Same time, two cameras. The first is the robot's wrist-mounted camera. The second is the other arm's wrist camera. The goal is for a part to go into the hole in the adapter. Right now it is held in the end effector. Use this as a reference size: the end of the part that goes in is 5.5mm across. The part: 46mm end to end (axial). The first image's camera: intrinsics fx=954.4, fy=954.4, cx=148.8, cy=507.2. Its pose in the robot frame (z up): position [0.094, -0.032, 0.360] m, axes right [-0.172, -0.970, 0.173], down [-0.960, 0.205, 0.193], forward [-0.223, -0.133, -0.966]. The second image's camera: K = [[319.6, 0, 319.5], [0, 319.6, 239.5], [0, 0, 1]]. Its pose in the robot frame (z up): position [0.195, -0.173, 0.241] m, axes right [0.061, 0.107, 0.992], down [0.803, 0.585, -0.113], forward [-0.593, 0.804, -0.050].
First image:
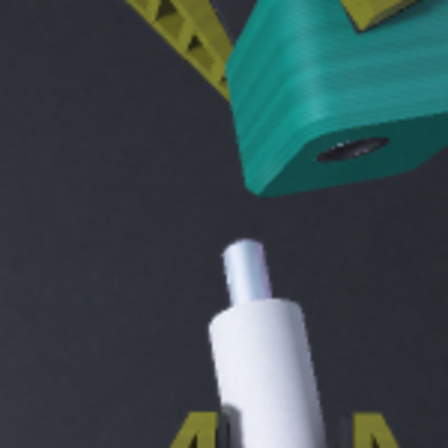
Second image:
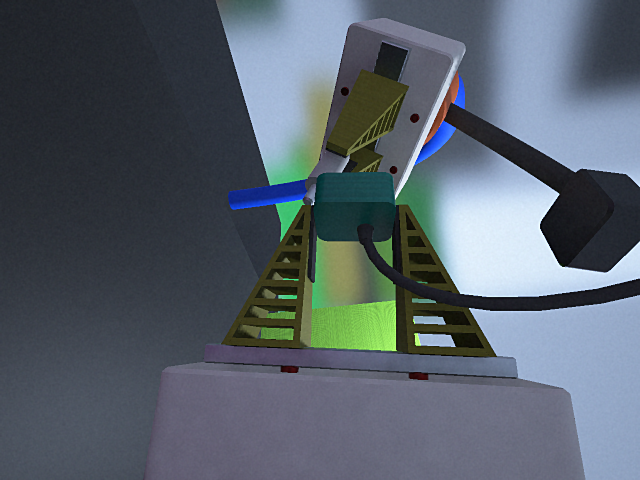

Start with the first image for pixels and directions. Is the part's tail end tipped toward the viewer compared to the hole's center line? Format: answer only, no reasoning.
Yes

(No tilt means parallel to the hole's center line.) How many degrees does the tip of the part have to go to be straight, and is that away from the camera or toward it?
19.3°, toward the camera

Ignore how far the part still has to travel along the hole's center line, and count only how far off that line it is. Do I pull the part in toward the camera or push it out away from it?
Pull it in toward the camera, 21.5 mm.

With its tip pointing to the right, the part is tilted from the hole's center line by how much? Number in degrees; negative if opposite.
-0.8
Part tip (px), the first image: (242, 246)
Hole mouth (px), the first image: (352, 149)
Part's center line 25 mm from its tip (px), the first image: (273, 419)
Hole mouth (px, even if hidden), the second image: (364, 197)
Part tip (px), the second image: (307, 203)
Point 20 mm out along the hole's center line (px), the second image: (364, 164)
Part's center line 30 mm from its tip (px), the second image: (332, 164)
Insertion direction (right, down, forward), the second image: [-0.07, 0.81, -0.58]
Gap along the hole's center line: 4.3 mm
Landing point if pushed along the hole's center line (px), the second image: (306, 210)
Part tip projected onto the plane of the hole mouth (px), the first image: (236, 214)

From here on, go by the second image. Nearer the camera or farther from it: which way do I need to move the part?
Nearer the camera.
